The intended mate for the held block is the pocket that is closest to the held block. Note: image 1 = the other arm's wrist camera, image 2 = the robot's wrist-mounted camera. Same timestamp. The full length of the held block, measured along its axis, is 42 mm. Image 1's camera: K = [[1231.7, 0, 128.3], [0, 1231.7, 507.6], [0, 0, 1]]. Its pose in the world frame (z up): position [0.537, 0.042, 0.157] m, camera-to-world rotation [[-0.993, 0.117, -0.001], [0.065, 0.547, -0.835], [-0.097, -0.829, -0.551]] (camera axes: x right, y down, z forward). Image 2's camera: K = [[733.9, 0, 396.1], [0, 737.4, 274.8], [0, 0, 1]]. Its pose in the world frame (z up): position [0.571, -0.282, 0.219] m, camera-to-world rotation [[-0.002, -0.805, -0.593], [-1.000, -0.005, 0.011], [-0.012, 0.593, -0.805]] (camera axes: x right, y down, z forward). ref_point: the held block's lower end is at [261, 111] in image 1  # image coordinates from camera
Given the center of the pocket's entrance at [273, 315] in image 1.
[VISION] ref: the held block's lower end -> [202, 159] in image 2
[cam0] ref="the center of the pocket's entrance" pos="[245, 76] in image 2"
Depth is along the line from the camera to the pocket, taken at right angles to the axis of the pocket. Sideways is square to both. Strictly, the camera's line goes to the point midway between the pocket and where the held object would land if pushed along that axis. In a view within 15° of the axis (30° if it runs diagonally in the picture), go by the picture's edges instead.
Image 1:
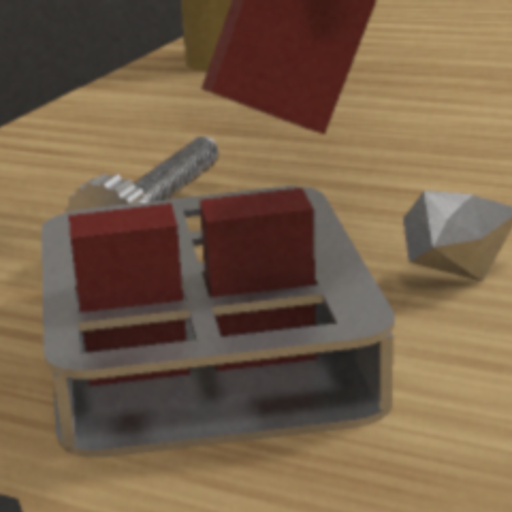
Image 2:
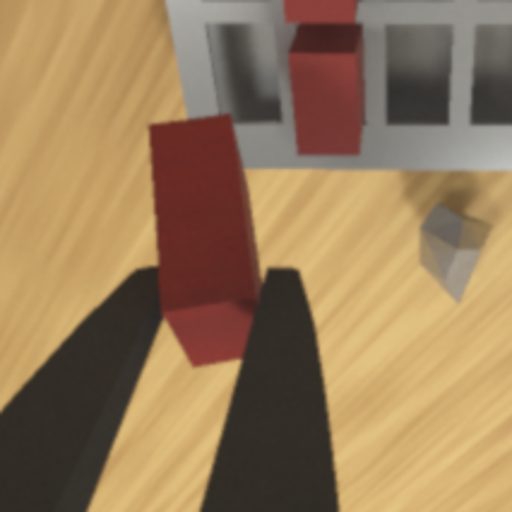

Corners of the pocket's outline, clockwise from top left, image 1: [211, 307], [323, 293], [337, 323], [220, 337]
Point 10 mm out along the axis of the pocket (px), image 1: [271, 277]
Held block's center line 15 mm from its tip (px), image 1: [286, 45]
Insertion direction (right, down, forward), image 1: [0.10, 0.83, 0.55]
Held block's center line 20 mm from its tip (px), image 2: [211, 237]
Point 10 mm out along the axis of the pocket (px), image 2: [239, 90]
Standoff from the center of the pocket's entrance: 50.6 mm
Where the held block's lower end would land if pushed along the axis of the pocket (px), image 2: [244, 72]
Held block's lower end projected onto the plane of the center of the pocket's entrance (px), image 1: [269, 316]
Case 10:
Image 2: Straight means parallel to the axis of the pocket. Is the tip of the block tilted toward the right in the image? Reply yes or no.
no
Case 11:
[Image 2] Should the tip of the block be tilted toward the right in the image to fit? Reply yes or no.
yes
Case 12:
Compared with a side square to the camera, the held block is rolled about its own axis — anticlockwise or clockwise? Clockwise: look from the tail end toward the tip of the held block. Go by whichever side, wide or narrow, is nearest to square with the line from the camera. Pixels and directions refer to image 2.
Anticlockwise
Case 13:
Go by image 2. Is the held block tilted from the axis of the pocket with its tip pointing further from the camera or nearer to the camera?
Nearer
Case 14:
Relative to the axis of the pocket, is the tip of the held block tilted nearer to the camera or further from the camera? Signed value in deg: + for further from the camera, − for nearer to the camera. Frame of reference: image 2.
-17.0
